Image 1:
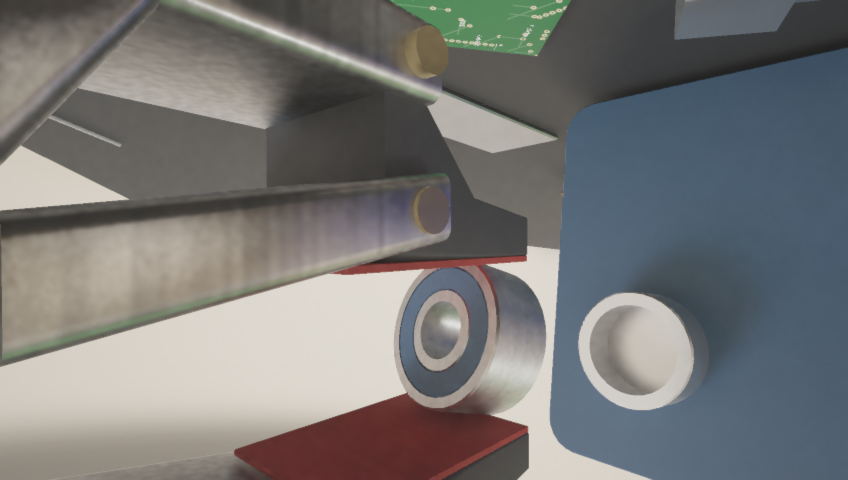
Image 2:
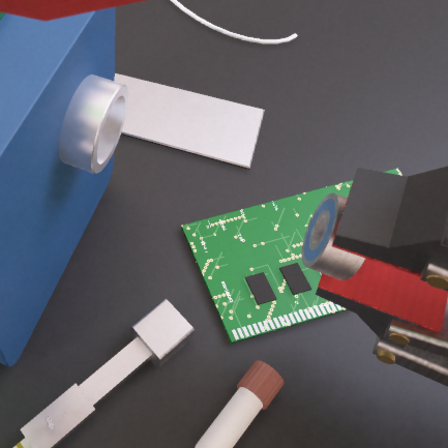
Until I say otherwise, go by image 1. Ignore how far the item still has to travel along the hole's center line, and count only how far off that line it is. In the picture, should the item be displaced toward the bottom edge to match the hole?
Yes

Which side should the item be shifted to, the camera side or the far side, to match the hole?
The far side, 7 mm.

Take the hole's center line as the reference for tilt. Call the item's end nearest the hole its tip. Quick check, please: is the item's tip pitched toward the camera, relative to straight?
Yes

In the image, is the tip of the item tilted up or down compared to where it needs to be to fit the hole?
down

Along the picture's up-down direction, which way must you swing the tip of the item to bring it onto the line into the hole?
Upward

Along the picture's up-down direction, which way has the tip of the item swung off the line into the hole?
Downward
